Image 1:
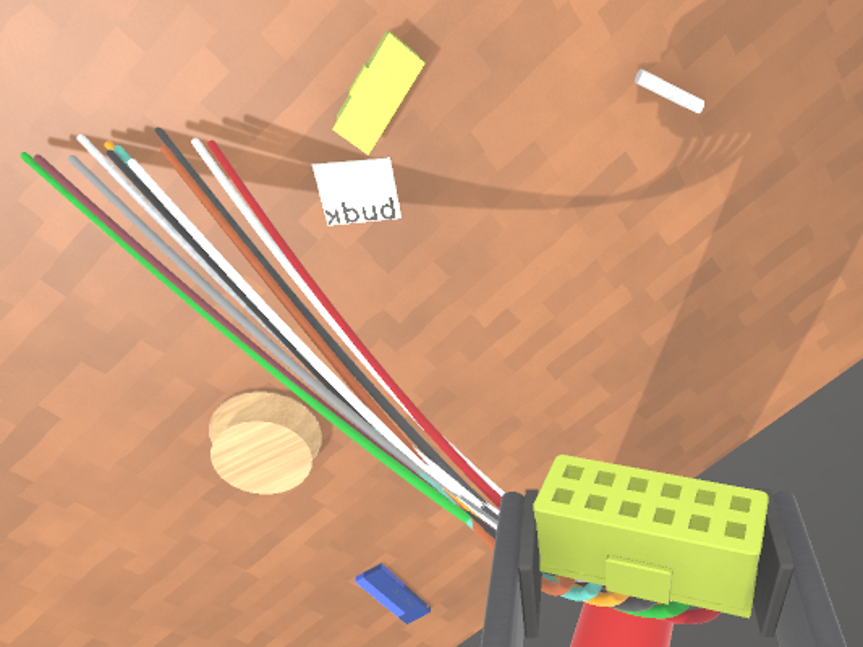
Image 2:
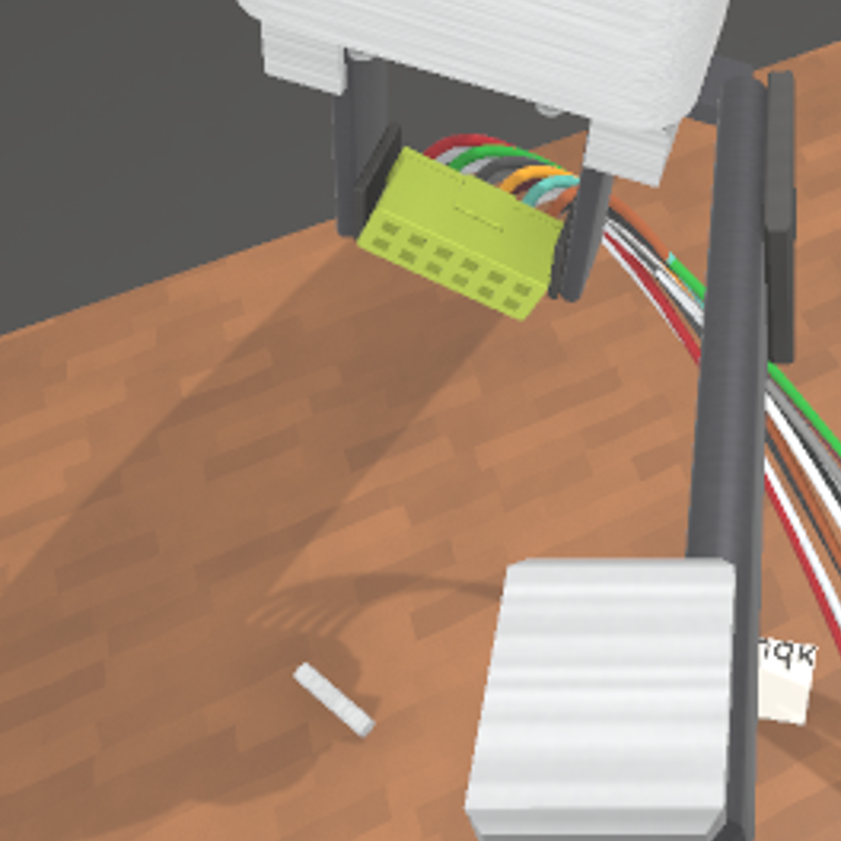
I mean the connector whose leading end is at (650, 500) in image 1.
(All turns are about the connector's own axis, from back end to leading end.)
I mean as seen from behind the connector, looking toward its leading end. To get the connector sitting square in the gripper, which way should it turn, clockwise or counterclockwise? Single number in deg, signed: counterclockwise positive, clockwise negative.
-17
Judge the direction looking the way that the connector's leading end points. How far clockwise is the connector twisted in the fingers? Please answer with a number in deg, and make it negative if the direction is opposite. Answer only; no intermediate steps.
-17
